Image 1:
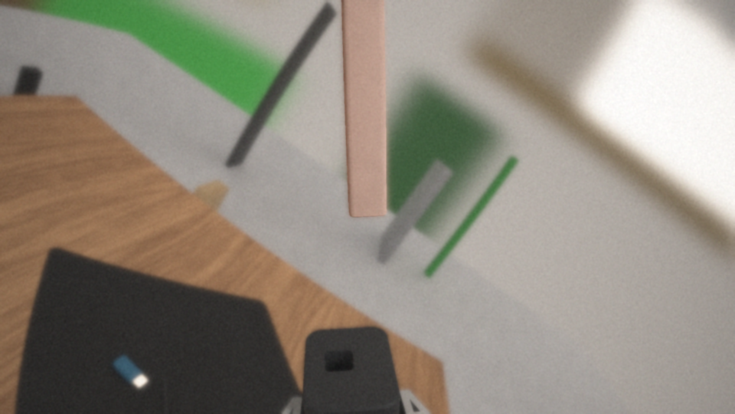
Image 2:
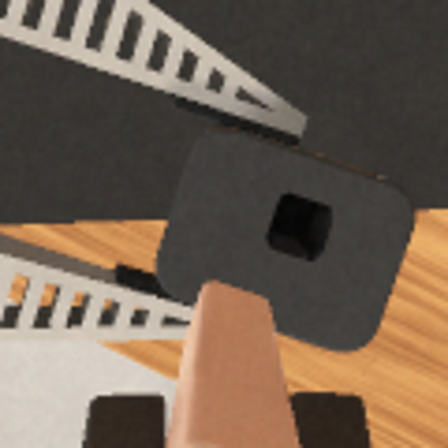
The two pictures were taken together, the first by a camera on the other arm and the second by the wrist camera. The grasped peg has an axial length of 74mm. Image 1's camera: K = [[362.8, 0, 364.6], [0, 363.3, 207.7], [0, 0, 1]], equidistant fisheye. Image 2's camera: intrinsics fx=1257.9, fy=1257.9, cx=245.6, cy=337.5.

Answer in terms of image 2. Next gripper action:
Shift the grasped peg 11.9 mm right and 6.1 mm up in the image. Then slide it straight in.
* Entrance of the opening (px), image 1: (338, 360)
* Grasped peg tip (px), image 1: (366, 210)
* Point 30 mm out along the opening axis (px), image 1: (332, 287)
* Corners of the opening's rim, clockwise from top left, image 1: (324, 351), (352, 349), (354, 370), (324, 372)
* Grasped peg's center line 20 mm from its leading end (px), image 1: (364, 123)
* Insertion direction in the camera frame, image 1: [0.02, 0.93, 0.37]
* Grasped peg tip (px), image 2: (227, 322)
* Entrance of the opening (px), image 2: (300, 227)
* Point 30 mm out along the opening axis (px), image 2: (312, 247)
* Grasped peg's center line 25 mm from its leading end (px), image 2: (227, 363)
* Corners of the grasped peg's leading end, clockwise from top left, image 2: (205, 277), (273, 300), (249, 366), (182, 343)
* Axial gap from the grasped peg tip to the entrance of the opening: 56.8 mm
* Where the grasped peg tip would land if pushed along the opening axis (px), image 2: (227, 264)
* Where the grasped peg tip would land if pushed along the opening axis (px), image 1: (370, 379)
